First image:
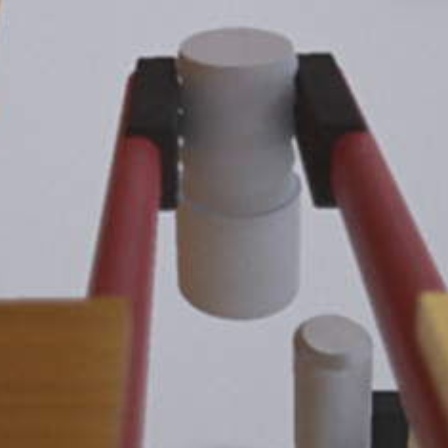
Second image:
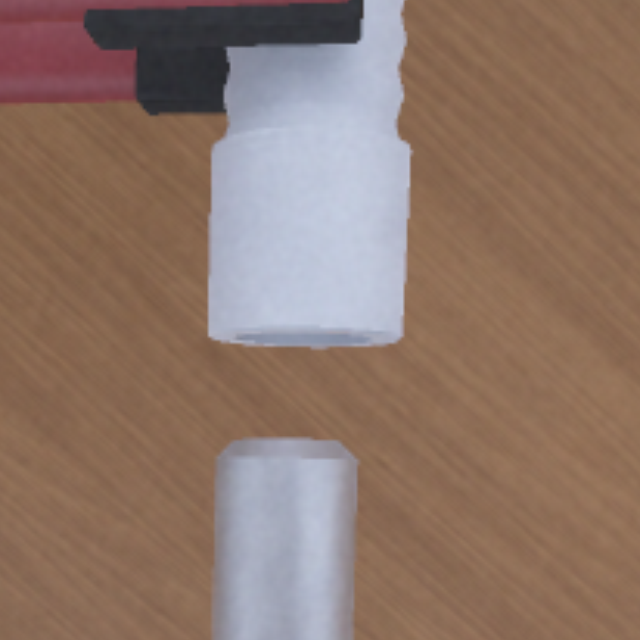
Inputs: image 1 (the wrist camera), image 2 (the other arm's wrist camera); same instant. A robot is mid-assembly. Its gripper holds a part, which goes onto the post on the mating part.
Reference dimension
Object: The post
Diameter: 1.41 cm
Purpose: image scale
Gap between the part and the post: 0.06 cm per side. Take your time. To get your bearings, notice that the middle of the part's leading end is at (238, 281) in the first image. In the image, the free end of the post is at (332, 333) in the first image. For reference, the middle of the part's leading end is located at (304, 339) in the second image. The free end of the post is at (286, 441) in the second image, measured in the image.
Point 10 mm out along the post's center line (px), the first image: (332, 286)
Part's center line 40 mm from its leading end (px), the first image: (236, 69)
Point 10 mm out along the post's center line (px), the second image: (289, 336)
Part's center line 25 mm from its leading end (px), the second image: (312, 96)
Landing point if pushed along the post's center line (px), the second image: (301, 447)
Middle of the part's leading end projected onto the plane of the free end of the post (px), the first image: (240, 335)

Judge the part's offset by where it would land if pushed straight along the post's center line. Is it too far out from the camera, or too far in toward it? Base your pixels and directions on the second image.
Too far out from the camera, 16.3 mm.

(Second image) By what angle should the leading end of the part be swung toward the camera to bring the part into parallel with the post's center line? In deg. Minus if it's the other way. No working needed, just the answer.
2

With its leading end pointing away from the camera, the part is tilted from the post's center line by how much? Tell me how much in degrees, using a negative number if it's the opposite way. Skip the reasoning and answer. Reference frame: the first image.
-1
